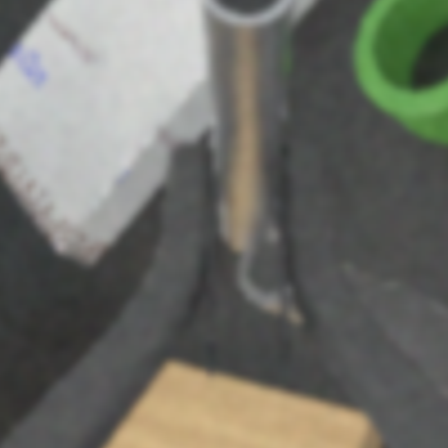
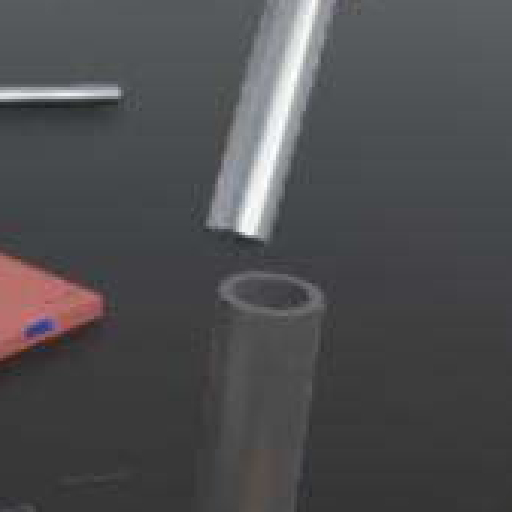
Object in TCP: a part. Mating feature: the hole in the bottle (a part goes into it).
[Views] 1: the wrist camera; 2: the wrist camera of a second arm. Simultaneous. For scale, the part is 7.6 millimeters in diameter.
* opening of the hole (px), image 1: (271,267)
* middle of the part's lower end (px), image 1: (247,227)
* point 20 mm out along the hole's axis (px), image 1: (197,230)
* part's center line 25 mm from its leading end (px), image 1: (247,193)
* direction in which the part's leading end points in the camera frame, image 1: [0.00, 0.27, 0.96]
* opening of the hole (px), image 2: (270,293)
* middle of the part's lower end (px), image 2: (236,237)
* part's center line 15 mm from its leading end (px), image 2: (270,114)
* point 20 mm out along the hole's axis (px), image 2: (291,129)
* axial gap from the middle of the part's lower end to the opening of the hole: 6.7 mm
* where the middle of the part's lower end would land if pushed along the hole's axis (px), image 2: (230,290)
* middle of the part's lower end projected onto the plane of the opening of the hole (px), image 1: (270,239)

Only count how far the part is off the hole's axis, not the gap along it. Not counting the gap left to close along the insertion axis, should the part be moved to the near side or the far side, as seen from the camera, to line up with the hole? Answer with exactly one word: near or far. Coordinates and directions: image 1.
near

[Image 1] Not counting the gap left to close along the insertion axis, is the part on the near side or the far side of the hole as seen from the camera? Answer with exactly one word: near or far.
far

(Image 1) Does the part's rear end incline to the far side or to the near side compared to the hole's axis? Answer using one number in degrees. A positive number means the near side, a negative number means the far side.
33

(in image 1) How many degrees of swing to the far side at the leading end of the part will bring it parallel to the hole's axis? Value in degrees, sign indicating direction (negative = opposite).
-33

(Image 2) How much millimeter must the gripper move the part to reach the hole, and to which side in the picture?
4.5 mm to the right

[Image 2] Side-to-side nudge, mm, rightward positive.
4.5 mm

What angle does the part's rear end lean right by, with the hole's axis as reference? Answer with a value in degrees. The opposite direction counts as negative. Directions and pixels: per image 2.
8

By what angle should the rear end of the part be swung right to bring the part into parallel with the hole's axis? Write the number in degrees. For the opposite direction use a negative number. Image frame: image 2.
-8
